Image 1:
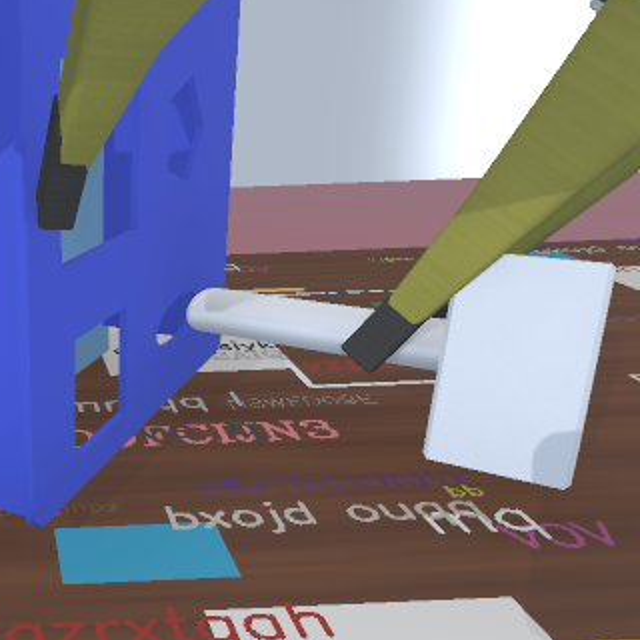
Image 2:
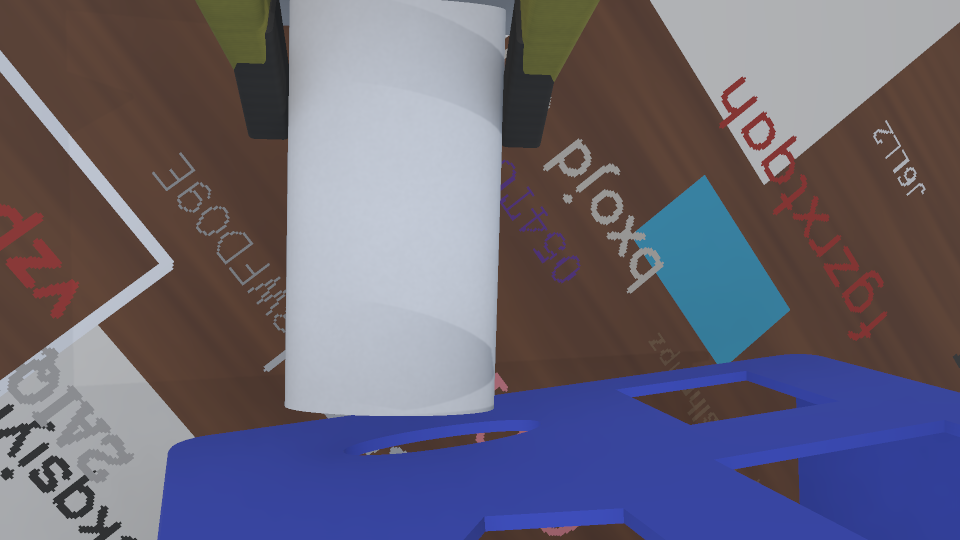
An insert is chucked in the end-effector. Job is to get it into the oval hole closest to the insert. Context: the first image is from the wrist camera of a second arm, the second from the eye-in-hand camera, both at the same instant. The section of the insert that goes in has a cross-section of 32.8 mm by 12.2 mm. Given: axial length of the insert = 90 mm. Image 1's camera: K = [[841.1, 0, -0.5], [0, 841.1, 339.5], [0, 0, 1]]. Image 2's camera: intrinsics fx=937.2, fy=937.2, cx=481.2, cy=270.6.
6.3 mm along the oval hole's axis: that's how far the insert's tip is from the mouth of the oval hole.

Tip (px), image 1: x=210, y=309
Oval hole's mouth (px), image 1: x=178, y=318
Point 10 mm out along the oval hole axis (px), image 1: x=213, y=322
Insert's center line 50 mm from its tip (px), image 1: x=402, y=338
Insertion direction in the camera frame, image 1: [-0.86, -0.14, 0.50]
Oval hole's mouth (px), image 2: x=444, y=436
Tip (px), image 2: x=390, y=406
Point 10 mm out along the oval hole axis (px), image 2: x=440, y=376
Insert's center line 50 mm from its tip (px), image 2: x=397, y=85
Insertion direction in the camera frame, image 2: [0.07, 0.99, 0.10]
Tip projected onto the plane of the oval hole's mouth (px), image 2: x=393, y=446
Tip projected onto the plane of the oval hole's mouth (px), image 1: x=188, y=306

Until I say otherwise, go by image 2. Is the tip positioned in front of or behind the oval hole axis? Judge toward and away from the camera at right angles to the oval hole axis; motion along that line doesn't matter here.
In front

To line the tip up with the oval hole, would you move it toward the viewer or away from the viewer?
Away

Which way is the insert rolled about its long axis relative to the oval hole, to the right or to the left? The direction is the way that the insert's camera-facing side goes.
Left

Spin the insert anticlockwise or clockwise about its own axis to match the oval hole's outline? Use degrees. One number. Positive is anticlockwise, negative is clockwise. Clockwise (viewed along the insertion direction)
12.4

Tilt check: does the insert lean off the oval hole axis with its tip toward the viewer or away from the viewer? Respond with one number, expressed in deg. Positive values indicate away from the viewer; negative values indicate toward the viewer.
-0.8

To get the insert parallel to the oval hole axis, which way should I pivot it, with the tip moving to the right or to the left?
Right

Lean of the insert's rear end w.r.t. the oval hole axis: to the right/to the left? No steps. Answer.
Right

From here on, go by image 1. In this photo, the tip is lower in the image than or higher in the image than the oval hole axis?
Higher

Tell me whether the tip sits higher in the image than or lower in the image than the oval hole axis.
Higher
